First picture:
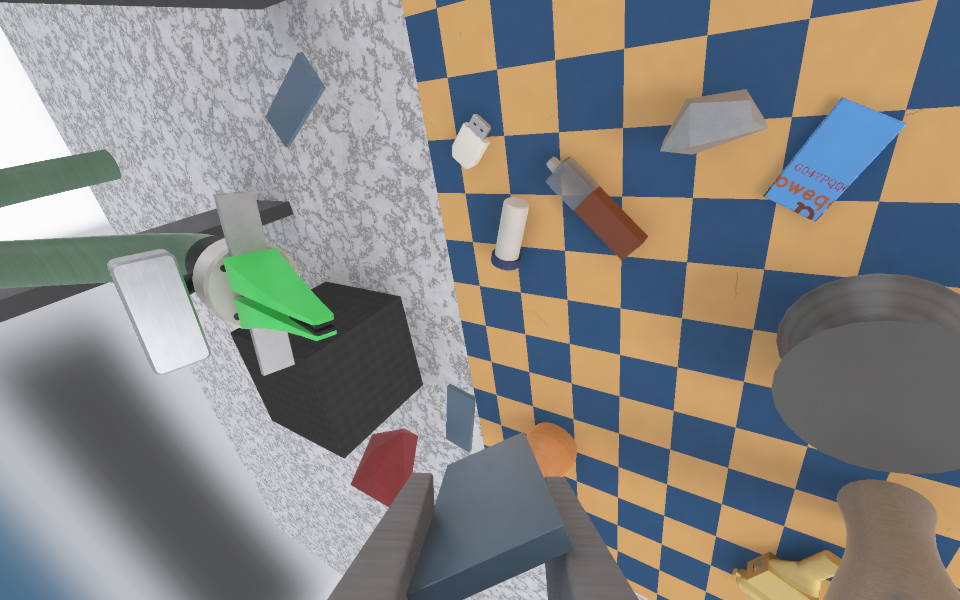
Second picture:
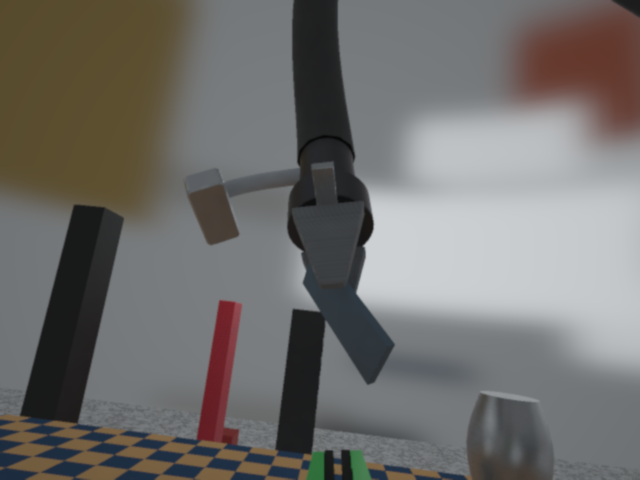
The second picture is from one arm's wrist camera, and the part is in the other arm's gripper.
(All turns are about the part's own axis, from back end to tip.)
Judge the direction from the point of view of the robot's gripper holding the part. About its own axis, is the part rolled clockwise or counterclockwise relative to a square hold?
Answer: counterclockwise
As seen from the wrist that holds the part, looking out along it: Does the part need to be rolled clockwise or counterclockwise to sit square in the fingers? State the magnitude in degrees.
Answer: 24.4° clockwise
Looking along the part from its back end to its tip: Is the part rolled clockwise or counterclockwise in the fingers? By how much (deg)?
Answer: 24.4° counterclockwise
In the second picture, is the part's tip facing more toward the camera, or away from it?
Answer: toward
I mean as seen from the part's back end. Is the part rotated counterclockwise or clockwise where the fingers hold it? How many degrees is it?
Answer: 24.4° counterclockwise
